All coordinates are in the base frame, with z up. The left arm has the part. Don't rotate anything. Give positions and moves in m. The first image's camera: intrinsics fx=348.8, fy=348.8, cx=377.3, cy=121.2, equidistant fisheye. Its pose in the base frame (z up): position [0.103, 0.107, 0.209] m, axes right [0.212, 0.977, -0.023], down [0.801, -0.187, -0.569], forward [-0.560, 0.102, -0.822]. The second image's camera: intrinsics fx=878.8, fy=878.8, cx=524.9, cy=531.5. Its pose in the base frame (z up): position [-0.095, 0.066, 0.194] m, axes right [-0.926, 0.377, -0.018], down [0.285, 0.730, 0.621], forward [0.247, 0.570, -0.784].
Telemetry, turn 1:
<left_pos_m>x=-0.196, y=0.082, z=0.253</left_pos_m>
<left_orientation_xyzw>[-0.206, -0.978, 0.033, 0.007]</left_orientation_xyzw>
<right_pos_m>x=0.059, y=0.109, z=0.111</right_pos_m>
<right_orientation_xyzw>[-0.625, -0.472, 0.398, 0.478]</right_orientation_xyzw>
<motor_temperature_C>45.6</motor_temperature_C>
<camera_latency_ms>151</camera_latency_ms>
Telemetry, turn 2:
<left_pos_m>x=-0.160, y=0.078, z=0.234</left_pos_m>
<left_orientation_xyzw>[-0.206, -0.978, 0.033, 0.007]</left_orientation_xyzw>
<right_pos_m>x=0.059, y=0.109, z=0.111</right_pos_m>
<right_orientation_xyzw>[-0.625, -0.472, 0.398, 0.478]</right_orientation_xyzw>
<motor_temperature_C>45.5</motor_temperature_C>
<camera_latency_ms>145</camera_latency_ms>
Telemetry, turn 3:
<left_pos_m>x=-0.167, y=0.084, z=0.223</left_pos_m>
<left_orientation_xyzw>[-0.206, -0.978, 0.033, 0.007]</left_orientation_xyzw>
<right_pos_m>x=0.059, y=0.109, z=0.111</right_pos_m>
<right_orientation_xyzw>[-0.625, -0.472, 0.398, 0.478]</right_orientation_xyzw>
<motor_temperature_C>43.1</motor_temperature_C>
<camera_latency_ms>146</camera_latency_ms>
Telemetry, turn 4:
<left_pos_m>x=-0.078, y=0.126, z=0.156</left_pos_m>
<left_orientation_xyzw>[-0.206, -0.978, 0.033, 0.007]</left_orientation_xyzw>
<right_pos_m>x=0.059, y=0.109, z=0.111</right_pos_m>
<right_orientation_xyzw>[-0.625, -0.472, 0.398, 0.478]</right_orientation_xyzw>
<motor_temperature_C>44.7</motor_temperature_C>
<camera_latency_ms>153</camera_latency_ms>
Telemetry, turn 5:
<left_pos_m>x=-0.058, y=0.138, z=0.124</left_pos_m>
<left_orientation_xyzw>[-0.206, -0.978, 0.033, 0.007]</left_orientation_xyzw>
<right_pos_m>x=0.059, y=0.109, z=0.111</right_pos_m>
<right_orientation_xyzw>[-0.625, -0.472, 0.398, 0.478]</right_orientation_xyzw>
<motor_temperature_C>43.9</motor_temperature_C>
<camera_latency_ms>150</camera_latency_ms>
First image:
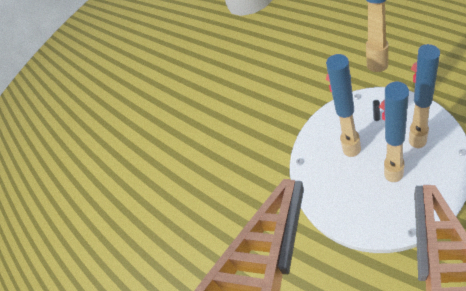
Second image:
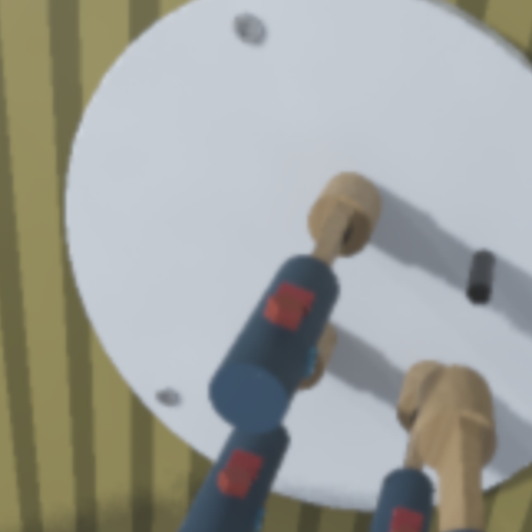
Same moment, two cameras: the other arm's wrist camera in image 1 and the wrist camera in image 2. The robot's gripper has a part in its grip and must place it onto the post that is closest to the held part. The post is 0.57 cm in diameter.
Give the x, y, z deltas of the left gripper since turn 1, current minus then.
x=0.138, y=0.056, z=-0.129
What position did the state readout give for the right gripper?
x=0.059, y=0.109, z=0.111
